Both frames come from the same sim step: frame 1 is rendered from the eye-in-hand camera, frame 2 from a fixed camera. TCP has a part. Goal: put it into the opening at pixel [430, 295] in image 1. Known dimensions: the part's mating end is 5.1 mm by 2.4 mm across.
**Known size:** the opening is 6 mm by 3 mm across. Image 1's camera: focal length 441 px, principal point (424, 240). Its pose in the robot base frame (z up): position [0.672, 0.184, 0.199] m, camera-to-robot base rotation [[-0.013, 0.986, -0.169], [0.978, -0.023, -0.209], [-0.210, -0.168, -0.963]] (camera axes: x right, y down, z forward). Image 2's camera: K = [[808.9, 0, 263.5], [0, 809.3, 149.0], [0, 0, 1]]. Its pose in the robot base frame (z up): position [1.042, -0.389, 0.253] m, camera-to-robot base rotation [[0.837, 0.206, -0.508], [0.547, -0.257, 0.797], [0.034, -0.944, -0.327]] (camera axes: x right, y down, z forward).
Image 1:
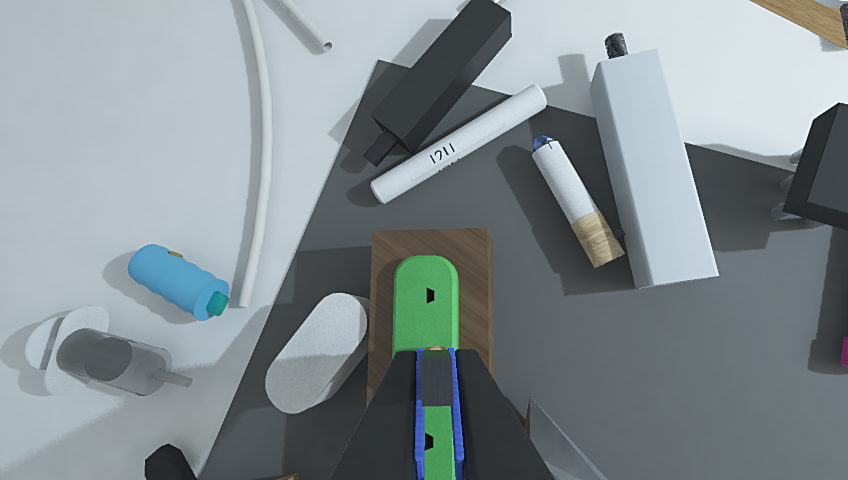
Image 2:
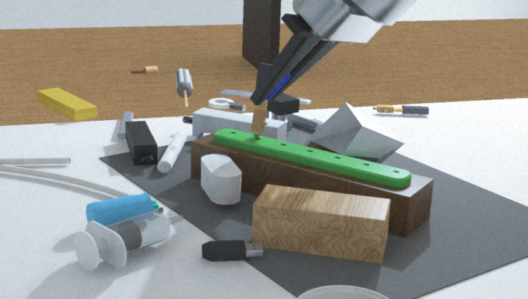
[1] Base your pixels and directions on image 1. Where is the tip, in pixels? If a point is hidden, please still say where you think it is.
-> (436, 359)

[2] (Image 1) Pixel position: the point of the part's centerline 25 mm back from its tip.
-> (436, 365)

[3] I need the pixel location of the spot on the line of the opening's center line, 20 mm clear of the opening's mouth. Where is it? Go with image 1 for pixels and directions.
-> (418, 292)

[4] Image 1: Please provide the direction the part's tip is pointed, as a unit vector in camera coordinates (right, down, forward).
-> [0.02, 0.19, 0.98]

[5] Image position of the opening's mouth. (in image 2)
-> (233, 132)

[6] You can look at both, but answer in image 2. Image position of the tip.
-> (256, 136)

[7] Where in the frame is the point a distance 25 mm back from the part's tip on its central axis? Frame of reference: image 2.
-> (260, 107)

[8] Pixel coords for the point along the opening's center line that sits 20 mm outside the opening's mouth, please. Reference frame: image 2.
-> (234, 110)

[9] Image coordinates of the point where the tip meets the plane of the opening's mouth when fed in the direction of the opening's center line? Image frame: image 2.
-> (256, 137)

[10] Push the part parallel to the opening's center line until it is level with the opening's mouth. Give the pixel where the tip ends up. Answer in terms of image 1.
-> (436, 359)

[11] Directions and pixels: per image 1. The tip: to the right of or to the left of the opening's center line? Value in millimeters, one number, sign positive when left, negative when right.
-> -2

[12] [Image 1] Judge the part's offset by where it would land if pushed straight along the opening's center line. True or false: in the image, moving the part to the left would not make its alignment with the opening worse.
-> True

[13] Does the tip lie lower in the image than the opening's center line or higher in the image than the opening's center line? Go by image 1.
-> Lower

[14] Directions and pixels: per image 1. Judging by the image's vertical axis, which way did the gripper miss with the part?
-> Down

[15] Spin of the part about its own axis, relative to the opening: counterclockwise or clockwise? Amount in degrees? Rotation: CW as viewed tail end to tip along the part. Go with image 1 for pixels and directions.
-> Counterclockwise, 2 degrees

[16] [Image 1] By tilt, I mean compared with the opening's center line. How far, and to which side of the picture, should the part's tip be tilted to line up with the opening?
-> 11° to the right

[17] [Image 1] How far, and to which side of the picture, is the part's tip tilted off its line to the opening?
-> 11° to the left

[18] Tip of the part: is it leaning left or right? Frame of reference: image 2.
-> Left.

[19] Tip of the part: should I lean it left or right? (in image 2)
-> Right.
